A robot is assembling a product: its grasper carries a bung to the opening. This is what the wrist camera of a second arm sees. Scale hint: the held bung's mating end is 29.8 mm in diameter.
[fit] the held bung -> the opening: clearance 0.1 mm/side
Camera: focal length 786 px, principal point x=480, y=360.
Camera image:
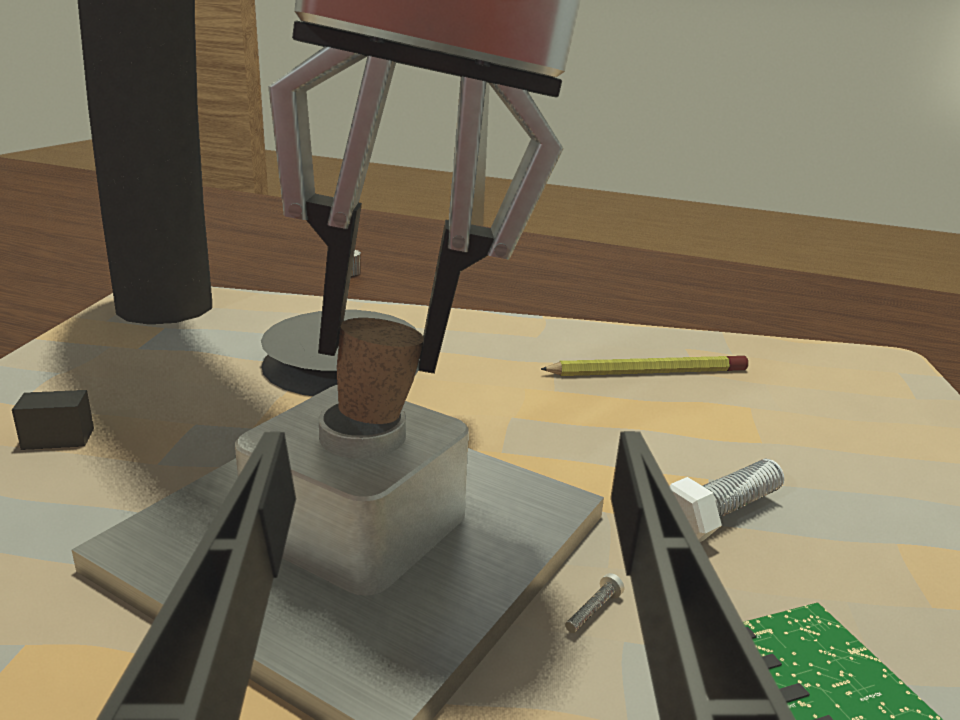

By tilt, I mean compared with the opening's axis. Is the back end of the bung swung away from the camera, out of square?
Yes
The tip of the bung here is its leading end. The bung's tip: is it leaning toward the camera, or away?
toward
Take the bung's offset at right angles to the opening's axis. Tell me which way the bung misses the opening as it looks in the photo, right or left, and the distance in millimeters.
Right, 3 millimeters
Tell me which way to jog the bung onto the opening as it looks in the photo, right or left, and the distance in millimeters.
Left, 3 millimeters
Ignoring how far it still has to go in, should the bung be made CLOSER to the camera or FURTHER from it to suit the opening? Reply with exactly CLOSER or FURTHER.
FURTHER
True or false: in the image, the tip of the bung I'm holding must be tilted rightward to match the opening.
True
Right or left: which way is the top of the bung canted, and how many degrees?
Right, 10 degrees
